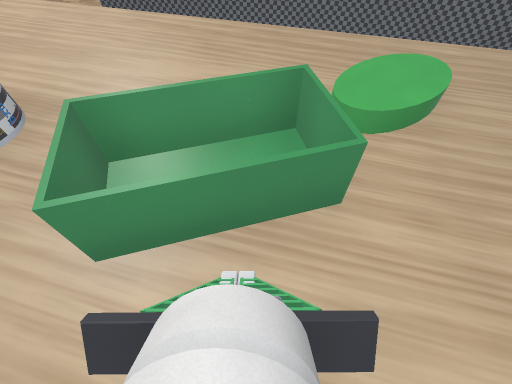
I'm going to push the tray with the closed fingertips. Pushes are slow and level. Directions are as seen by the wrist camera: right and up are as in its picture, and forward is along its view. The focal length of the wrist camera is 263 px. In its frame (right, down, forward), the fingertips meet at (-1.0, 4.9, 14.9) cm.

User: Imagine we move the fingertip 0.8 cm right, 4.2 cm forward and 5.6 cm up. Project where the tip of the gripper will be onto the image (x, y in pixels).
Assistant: (253, 182)

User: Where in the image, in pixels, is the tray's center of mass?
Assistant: (211, 161)

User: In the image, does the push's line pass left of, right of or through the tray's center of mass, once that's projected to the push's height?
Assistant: Right of it

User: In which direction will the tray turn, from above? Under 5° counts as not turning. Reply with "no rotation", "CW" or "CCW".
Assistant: CCW
